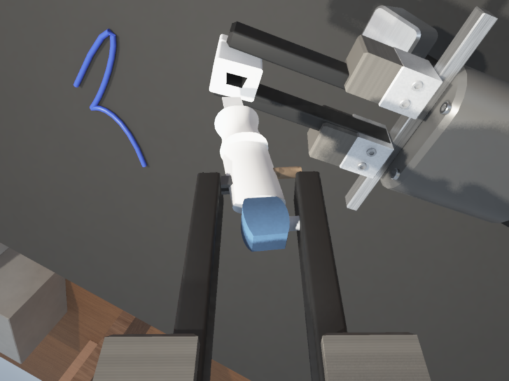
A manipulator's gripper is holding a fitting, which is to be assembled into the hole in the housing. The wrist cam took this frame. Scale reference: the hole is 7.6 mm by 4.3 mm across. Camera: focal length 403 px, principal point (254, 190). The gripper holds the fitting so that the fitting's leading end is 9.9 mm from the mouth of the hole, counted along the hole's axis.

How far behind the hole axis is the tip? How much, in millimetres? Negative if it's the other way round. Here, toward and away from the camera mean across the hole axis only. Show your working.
Tip at (231, 101), hole at (235, 80)
Gap along the axis ≈ 9.9 mm
Pushed straight in, it lands at (232, 87)
Its miss has a component of 7.4 px away from the viewer
Scale that way ≈ 2.51 px/mm
Offset = 7.4 / 2.51 = 2.9 mm
Answer: 2.9

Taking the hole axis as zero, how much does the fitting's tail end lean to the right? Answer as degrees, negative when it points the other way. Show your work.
Tip at (231, 101)
50 mm back along its center line: (257, 197)
If it were straight, that would be at (222, 197)
The difference has a component of 35.3 px to the right
At about 3.86 px/mm, that's 35.3 / 3.86 = 9.1 mm
Its tail end leans asin(9.1 / 50) = 10° that way, so its tip points to the left
Answer: 10

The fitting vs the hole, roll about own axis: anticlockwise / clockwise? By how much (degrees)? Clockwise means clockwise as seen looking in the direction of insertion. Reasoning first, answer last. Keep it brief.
Across its tip, its midline runs from (221, 101) to (240, 100)
Matched to the hole, that would run from (221, 99) to (239, 102)
So it's rolled about 11° anticlockwise
Answer: anticlockwise, 11 deg
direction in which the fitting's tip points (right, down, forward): [-0.18, -0.66, 0.73]
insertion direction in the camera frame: [0.00, -0.66, 0.75]
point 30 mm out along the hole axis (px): (231, 125)
